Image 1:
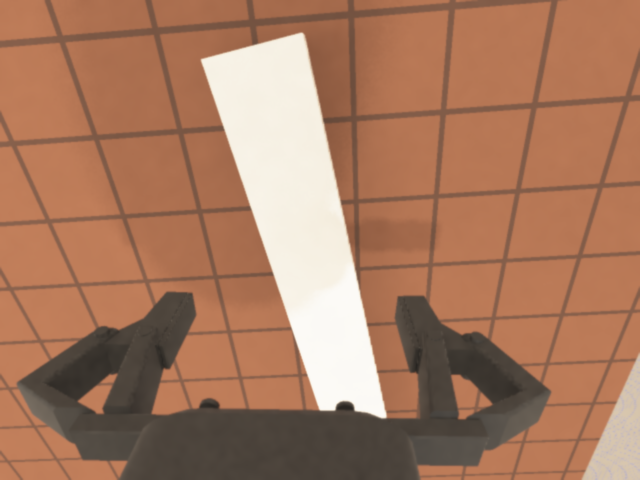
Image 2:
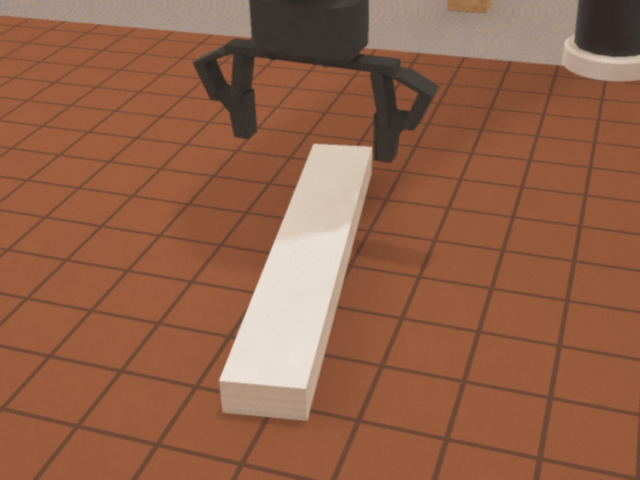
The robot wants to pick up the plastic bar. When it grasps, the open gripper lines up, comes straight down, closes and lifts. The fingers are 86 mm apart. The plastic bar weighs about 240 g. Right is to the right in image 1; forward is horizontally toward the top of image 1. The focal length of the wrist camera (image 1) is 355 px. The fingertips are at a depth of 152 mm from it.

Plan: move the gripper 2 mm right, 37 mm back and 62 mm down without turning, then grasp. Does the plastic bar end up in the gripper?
Yes
